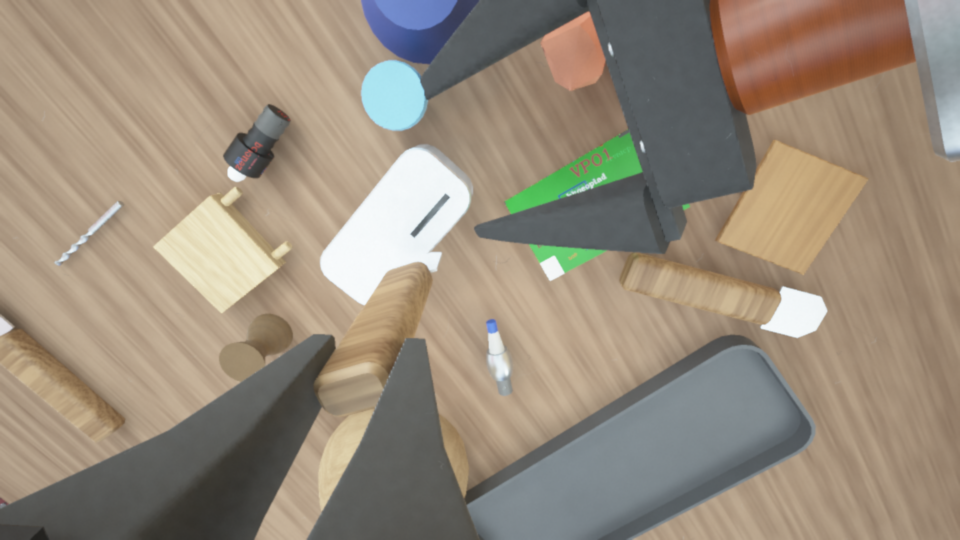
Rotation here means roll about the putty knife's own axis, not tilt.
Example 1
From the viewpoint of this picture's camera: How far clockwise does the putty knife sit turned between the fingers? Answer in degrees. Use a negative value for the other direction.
-20
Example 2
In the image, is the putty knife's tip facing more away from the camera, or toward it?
Away
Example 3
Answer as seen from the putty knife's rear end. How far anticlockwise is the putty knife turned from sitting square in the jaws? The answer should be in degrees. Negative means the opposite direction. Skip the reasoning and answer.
+20
